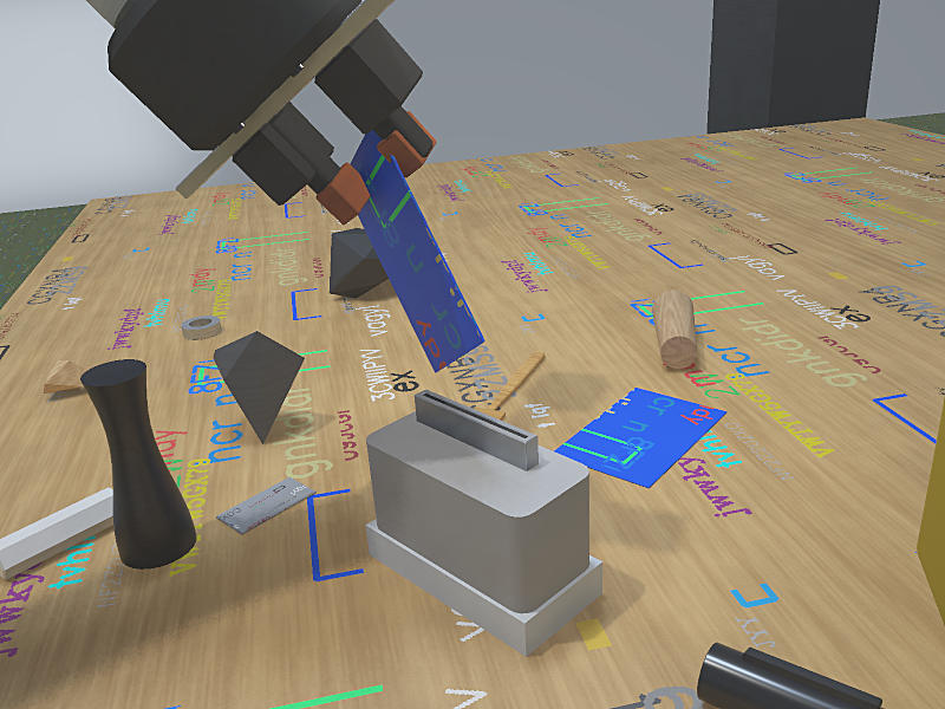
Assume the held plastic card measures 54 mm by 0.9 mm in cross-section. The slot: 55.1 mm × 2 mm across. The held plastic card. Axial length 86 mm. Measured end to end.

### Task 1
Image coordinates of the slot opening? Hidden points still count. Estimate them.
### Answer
[472, 413]
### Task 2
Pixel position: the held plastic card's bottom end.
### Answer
[458, 358]
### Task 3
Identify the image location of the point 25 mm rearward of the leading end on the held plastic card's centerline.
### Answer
[428, 298]
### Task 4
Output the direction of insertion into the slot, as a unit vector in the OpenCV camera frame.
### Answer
[0.06, 0.91, 0.41]
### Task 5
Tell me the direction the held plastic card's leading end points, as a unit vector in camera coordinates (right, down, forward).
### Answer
[0.44, 0.90, -0.04]
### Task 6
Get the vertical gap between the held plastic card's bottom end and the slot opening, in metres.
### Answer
0.0229
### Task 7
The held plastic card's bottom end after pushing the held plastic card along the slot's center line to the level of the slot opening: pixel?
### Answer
[462, 413]
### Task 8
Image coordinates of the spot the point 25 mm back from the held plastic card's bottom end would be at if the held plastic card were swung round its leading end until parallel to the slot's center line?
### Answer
[453, 295]
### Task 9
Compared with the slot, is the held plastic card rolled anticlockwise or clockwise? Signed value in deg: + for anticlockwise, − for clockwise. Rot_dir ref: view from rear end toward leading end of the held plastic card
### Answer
-15.3
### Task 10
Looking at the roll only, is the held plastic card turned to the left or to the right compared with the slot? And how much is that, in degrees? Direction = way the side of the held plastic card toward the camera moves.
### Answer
15.3 deg left
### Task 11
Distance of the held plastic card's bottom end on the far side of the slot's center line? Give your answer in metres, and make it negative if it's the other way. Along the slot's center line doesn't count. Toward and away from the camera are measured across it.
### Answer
0.0009
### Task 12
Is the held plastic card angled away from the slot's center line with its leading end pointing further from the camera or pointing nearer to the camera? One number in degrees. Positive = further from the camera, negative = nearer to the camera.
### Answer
-27.2
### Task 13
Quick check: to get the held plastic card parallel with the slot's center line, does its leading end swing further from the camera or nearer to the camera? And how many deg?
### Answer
27.2 deg further
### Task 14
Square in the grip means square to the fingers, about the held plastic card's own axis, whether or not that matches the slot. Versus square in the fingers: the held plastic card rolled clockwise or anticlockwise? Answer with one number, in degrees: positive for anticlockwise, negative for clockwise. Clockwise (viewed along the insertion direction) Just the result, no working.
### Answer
-29.6
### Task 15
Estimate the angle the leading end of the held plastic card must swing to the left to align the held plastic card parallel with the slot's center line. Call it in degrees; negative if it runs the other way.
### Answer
22.1
